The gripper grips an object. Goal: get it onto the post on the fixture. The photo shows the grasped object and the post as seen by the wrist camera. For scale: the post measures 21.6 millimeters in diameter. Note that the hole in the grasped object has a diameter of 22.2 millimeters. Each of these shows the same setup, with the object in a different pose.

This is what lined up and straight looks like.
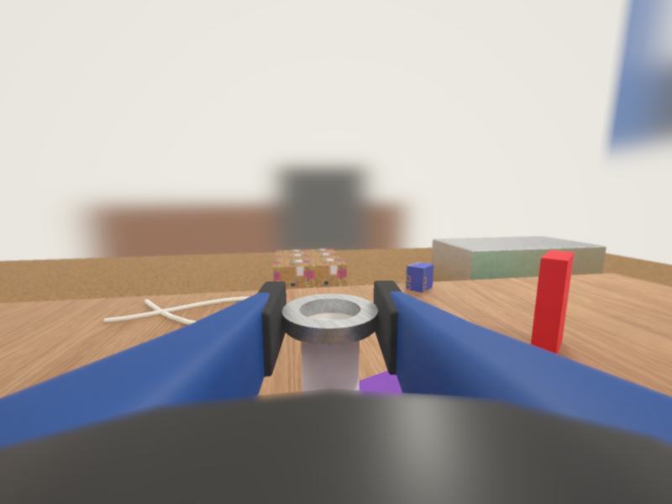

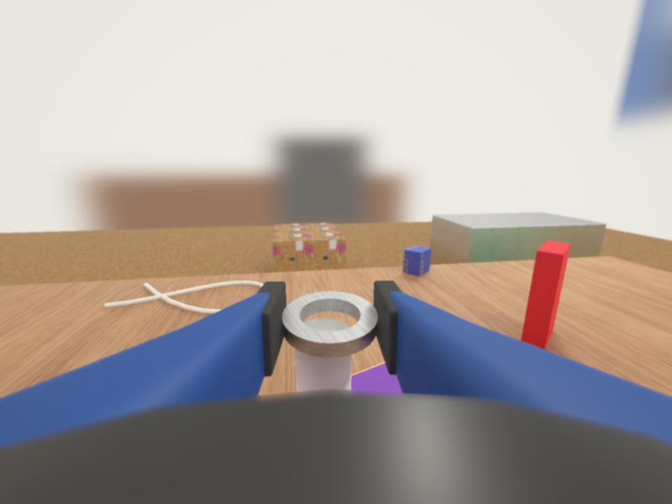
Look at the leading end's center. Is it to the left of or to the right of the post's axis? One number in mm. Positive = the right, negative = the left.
+2.5

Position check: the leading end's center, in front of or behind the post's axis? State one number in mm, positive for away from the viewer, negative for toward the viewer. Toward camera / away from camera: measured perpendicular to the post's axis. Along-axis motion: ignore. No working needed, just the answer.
-0.8

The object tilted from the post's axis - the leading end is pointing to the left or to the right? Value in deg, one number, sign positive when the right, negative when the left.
-0.1

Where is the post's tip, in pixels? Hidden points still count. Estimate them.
(323, 331)

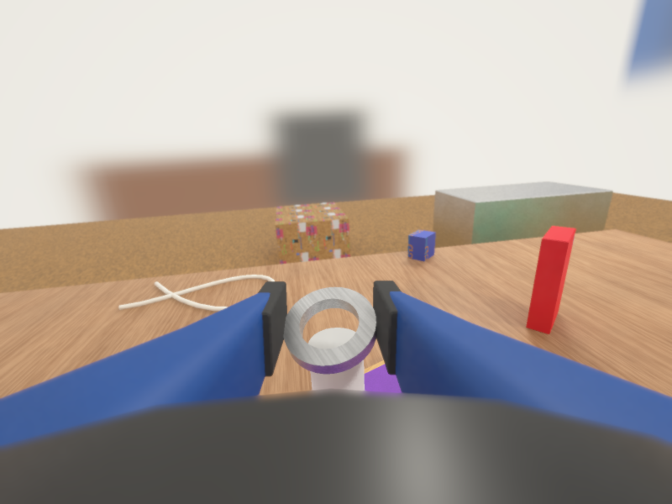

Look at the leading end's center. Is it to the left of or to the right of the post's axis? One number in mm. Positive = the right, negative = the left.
-1.3

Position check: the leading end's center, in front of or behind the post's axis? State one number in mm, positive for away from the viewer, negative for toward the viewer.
-1.4

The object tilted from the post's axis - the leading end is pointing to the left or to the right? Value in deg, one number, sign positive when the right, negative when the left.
+6.8

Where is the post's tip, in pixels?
(335, 343)

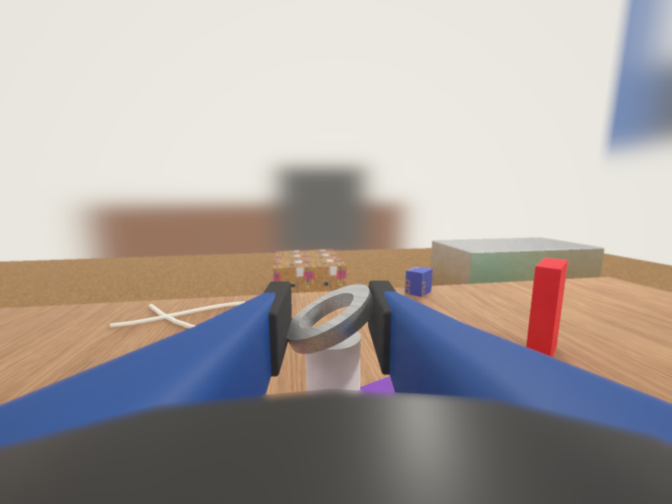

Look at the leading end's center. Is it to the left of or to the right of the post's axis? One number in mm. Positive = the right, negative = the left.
+0.3

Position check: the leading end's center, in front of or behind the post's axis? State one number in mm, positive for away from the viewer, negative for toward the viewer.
-5.8

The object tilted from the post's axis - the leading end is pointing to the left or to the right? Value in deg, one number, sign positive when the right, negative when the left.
+27.0

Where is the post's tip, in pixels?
(333, 336)

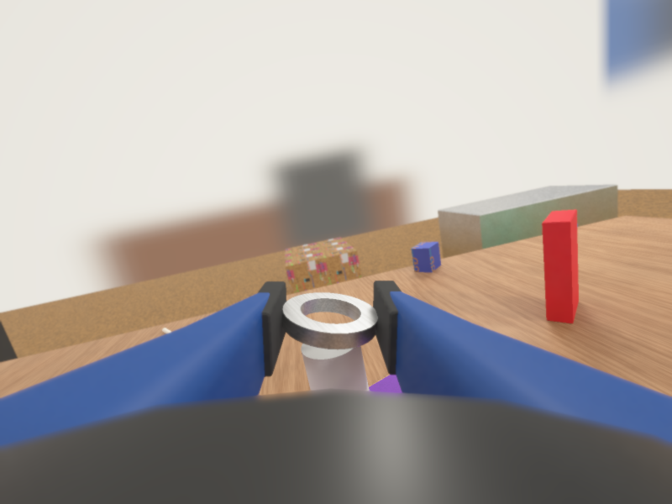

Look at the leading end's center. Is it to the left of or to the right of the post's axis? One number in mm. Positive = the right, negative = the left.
+1.1

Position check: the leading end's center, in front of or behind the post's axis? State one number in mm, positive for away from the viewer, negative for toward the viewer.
+1.9

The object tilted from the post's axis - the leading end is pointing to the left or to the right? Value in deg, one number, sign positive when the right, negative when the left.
-16.1

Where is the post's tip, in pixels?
(330, 342)

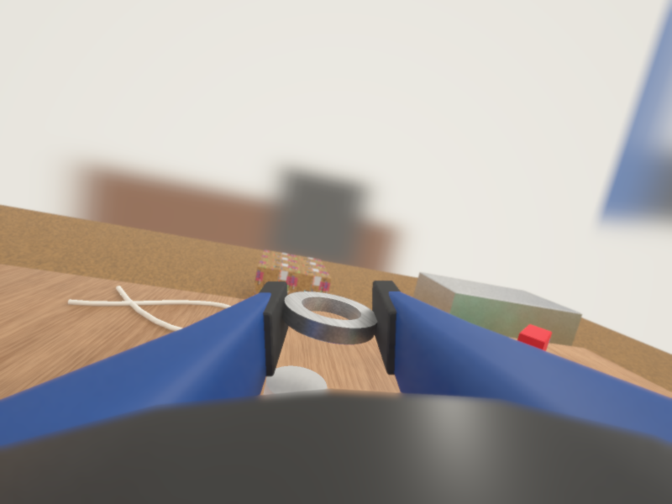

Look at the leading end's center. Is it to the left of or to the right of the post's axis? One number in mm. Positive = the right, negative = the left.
+6.5

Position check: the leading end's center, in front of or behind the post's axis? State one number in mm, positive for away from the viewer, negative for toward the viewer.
+7.5

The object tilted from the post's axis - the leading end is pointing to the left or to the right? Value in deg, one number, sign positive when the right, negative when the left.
-0.6

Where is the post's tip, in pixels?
(297, 382)

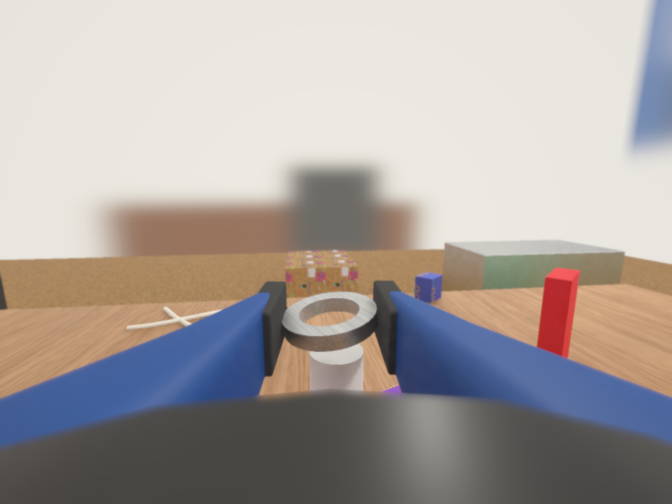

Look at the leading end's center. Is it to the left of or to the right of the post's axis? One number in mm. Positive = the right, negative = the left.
-2.0

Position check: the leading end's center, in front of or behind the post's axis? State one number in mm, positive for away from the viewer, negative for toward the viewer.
-7.5

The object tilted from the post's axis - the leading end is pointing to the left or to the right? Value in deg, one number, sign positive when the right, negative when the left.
+6.7

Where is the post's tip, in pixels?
(336, 350)

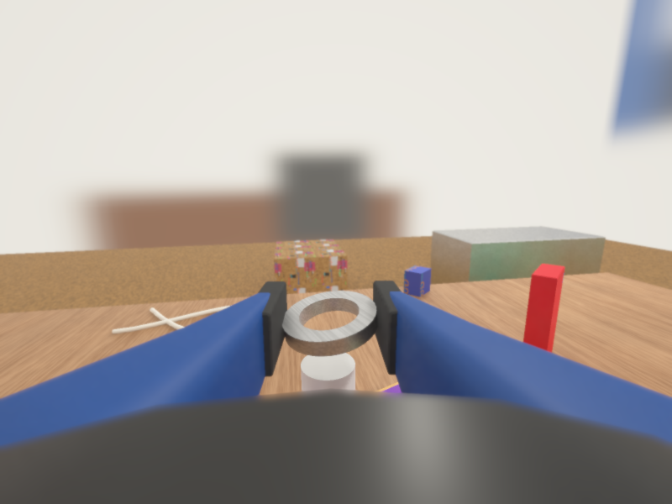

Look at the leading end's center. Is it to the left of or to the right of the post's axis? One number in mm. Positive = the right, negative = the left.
+1.5

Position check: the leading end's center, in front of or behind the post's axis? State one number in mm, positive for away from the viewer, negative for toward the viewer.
-4.9

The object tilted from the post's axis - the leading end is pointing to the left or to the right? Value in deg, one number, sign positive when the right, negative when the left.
+7.4

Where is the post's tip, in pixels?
(328, 363)
